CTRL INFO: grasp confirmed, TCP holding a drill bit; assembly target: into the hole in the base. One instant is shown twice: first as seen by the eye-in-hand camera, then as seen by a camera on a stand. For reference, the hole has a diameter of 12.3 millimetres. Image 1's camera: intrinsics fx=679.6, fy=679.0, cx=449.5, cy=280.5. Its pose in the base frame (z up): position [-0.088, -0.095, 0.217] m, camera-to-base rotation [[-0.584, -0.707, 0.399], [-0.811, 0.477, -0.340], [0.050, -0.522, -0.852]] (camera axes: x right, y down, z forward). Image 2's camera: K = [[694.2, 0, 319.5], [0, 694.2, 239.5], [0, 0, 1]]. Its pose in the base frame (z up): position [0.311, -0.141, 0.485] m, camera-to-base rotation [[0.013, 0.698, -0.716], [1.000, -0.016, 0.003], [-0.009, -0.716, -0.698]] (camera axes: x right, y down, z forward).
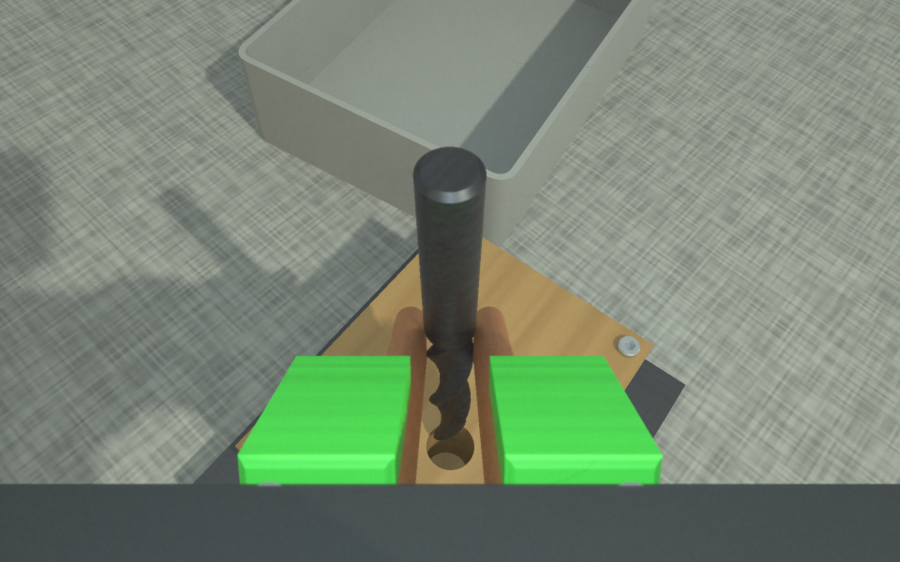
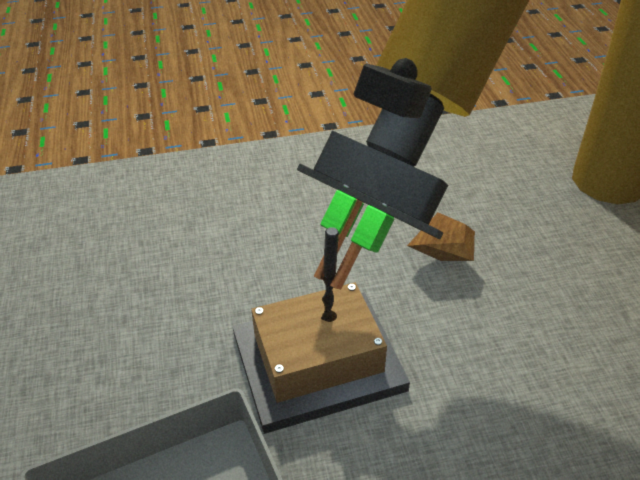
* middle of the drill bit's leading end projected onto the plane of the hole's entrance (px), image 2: [326, 319]
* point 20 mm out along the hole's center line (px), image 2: [329, 299]
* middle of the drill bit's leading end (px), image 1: [449, 427]
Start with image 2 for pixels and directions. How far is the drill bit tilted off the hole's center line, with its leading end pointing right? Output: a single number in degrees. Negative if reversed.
-2
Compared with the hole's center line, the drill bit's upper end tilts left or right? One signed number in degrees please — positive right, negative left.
2
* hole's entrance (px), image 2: [329, 316]
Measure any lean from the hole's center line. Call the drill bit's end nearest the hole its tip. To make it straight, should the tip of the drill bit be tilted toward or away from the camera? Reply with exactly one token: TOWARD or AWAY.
TOWARD
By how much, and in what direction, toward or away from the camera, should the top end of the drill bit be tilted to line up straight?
2° away from the camera
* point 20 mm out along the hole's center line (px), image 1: [454, 418]
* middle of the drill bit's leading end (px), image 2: [326, 318]
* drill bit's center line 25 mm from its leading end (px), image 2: [327, 298]
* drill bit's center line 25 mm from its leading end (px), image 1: [449, 390]
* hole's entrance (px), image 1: [450, 446]
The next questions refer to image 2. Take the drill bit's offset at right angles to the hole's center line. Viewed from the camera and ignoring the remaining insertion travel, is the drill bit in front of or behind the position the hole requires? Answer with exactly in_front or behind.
in_front
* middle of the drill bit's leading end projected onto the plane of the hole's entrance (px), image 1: [449, 429]
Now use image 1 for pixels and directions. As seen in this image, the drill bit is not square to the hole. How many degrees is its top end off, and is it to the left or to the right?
3 degrees, to the left
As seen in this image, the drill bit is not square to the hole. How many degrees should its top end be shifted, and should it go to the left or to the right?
3 degrees, to the right
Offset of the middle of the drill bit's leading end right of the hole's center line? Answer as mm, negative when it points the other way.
-0.8
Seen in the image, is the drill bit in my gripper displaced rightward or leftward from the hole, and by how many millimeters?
Leftward, 0.8 mm
